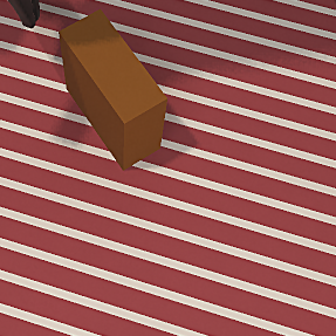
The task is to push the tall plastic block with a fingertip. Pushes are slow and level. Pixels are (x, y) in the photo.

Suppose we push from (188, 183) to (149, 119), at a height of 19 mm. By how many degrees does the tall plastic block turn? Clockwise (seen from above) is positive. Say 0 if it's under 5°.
-14
